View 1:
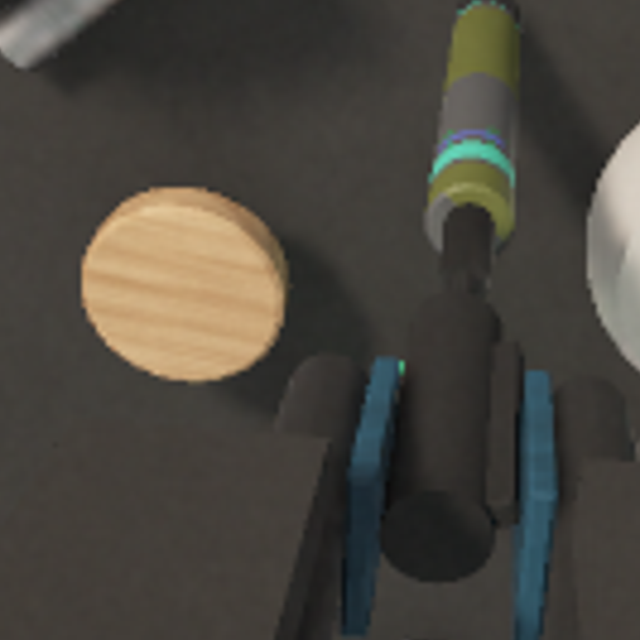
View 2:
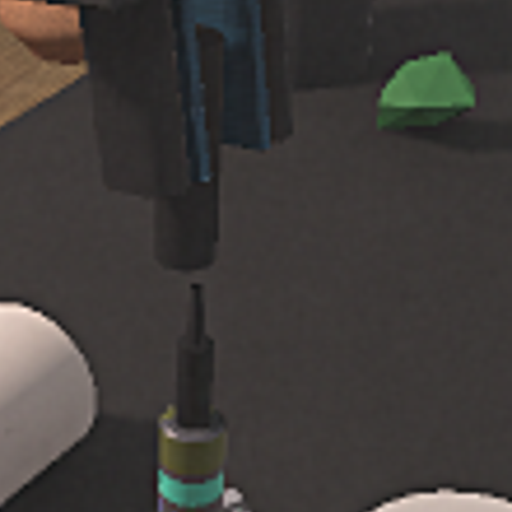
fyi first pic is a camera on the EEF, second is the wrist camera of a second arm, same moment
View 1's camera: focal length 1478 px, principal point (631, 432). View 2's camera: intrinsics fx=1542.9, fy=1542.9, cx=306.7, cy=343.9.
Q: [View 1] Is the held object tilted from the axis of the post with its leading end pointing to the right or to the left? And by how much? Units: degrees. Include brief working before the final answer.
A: Leading end at (456, 331)
30 mm back along its center line: (440, 498)
If it were straight, that would be at (440, 498)
The difference has a component of 0.0 px to the right
At about 11.58 px/mm, that's 0.0 / 11.58 = 0.0 mm
Its rear end leans asin(0.0 / 30) = 0° that way
Answer: 0°
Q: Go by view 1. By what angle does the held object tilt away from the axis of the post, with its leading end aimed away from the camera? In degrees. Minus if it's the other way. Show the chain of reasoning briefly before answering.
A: If it were straight, the held object would be seen about 29° from end-on
It's seen about 29° from end-on
Its rear end leans 29 - 29 = 0°
Answer: 0
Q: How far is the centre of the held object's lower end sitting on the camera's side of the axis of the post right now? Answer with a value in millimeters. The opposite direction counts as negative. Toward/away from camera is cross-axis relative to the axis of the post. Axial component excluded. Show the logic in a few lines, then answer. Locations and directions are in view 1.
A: View 1: leading end at (456, 331), post at (460, 327)
View 2: leading end at (185, 256), post at (196, 286)
Let g be the gap along the axis, d the offset away from view 1's camera, and s the offset to the right in view 1
s ≈ -0.4 mm
In view 1 it looks 0.4 mm out along the axis: 0.49 g + 0.87 d = 0.4
In view 2 it looks 4.5 mm out along the axis: 0.86 g - 0.33 d + 0.39 s = 4.5
Solving: g = 4.6 mm, d = -2.1 mm
Answer: 2.1
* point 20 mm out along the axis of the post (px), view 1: (451, 428)
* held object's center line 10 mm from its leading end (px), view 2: (186, 198)
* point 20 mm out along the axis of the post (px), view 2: (200, 169)
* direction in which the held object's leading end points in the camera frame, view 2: [-0.06, 0.84, 0.54]
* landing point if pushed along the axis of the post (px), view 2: (184, 282)
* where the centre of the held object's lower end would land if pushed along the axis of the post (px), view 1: (458, 309)
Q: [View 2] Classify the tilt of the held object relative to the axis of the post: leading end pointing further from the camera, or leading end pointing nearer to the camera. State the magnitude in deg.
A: 0°
